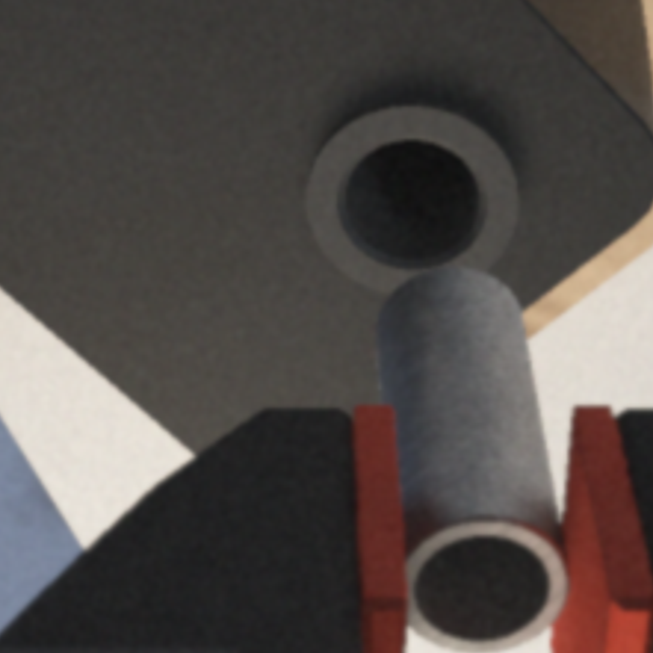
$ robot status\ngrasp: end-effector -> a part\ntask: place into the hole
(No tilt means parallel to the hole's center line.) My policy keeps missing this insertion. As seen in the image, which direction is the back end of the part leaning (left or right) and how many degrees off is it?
Right, 5 degrees
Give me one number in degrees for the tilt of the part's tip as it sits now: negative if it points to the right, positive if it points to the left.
+5°
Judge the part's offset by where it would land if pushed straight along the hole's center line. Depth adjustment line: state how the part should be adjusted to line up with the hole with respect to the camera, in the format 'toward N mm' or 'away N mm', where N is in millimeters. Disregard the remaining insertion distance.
away 3.2 mm
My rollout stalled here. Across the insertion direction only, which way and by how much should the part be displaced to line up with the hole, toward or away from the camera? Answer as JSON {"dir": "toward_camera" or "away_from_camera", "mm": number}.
{"dir": "away_from_camera", "mm": 3.2}
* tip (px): (449, 331)
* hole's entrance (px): (411, 204)
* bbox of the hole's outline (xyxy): [344, 142, 479, 263]
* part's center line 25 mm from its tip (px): (478, 558)
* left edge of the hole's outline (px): (344, 200)
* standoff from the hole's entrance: 24.0 mm
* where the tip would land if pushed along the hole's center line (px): (457, 169)
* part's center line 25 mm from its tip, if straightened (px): (438, 557)
